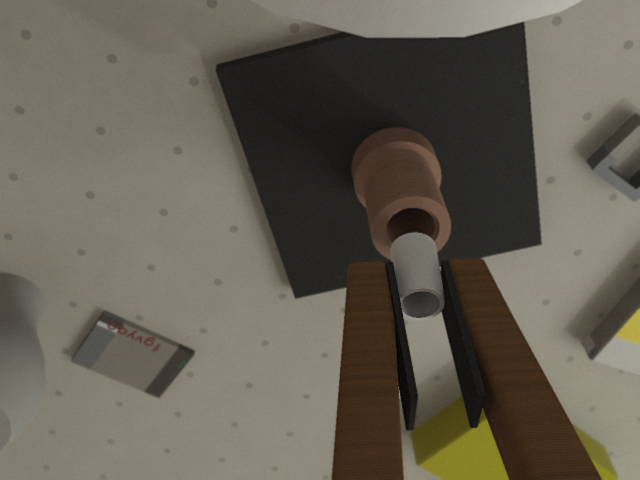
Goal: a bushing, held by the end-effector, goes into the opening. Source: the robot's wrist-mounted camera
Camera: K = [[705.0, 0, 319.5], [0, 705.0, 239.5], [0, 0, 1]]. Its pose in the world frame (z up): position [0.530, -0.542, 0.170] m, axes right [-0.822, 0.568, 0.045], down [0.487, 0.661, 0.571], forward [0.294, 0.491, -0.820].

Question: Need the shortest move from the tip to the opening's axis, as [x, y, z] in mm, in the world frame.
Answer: [-1.3, -1.9, 0.0]
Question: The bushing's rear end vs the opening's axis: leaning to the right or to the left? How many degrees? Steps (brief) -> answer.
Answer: Tip at (413,249)
10 mm back along its center line: (417,280)
If it were straight, that would be at (420,276)
The difference has a component of 3.8 px to the left
At about 4.63 px/mm, that's 3.8 / 4.63 = 0.8 mm
Its rear end leans asin(0.8 / 10) = 5° that way, so its tip points to the right
Final answer: 5 degrees left
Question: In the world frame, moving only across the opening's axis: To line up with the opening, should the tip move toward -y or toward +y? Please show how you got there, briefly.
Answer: Move to the right ≈ 0.7 mm, along [-0.95, 0.31, 0.00]
Move away from the viewer ≈ -2.2 mm, along [0.31, 0.95, 0.00]
y: 0.7 × 0.31 + -2.2 × 0.95 = -1.9 mm
Final answer: -y
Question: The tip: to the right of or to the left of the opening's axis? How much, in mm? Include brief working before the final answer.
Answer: Tip at (413,249), opening at (411,230)
Gap along the axis ≈ 4.4 mm
Pushed straight in, it lands at (410,238)
Its miss has a component of 2.9 px to the left
Scale that way ≈ 4.33 px/mm
Offset = 2.9 / 4.33 = 0.7 mm
Final answer: 0.7 mm left
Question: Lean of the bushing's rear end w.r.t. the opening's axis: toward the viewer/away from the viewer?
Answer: Away
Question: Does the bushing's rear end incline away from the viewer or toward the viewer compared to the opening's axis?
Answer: Away
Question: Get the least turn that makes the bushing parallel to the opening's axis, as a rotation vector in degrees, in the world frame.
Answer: [4, -6, 0]
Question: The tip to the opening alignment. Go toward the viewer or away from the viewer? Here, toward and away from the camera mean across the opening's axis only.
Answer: Toward
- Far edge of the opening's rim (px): (416,249)
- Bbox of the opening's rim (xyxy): [386, 210, 435, 250]
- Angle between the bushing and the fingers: 4 degrees
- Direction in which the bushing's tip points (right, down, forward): [0.01, -0.67, 0.75]
